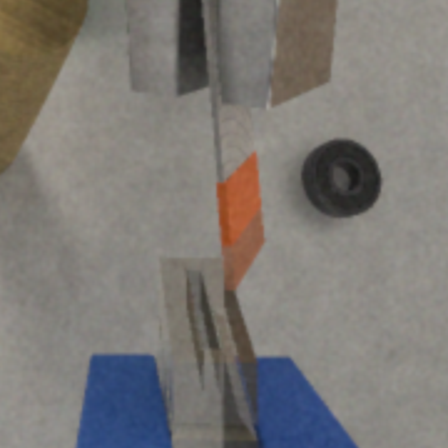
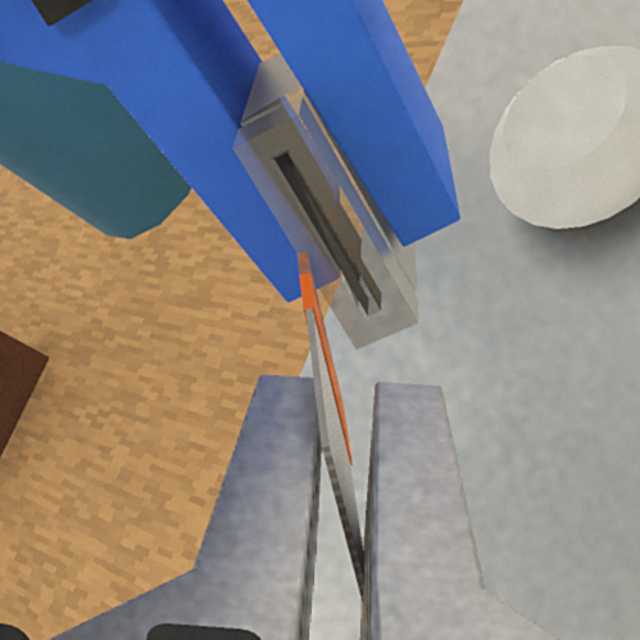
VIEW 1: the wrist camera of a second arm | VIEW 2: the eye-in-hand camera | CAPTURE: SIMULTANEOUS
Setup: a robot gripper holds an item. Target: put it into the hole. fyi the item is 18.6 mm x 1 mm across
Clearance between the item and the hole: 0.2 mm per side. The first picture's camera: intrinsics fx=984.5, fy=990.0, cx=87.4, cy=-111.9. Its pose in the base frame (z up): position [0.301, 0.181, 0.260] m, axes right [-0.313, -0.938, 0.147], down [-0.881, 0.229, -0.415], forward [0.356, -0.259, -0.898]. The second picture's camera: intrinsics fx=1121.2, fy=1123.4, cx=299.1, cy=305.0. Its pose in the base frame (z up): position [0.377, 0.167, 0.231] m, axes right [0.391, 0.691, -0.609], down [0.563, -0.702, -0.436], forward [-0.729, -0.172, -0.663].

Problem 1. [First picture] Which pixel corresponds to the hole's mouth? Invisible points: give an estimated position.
(202, 303)
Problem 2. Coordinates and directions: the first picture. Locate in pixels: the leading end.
(246, 264)
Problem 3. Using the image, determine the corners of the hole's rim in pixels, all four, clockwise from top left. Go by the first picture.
(186, 266), (200, 267), (220, 347), (203, 347)
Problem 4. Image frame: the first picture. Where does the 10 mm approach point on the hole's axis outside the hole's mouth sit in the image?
(203, 197)
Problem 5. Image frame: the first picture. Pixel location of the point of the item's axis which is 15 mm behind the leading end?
(233, 116)
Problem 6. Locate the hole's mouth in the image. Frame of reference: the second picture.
(329, 238)
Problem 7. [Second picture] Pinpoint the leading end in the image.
(321, 331)
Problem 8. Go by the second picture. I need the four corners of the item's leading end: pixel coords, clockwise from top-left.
(297, 253), (306, 251), (343, 402), (334, 404)
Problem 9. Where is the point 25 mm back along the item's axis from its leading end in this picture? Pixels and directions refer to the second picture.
(344, 501)
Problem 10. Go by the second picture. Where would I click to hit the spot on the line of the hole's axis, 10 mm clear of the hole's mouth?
(323, 289)
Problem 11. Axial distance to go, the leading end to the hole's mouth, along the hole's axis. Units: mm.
1 mm
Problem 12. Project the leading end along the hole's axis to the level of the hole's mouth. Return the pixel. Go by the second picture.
(321, 326)
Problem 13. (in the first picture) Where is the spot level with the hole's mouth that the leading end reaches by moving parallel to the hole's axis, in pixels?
(246, 272)
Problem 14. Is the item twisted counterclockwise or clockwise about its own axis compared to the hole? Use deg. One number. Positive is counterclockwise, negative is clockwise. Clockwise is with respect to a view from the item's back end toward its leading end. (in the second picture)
-17
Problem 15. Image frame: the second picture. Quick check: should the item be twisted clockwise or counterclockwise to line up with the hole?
counterclockwise
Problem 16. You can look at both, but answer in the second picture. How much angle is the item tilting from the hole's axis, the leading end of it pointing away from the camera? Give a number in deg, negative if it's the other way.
-2
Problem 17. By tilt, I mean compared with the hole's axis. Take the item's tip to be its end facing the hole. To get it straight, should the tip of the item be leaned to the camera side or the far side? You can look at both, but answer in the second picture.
Lean it 2° to the far side.
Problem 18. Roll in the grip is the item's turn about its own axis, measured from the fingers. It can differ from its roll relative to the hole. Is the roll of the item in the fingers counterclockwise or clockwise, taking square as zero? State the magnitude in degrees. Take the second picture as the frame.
counterclockwise, 13 deg
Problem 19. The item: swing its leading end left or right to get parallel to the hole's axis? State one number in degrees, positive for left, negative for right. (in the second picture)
-7
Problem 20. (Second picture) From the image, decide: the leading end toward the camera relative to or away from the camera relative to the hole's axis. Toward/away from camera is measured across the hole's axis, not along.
away
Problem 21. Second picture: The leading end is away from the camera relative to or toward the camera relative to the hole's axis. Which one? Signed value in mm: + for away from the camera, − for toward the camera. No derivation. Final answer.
10
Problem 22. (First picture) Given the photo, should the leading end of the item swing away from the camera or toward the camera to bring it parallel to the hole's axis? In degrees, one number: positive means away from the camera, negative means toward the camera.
5
